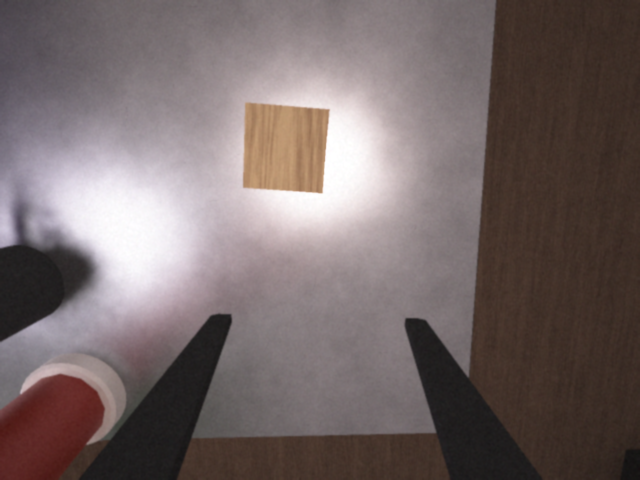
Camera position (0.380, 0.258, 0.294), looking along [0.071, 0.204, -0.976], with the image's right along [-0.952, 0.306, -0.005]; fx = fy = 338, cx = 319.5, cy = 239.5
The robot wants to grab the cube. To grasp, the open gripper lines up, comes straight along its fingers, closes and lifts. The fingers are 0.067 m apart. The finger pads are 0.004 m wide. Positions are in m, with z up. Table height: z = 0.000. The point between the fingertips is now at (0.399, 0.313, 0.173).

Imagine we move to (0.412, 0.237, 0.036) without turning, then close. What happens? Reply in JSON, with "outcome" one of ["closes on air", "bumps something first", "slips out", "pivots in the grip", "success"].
{"outcome": "bumps something first"}
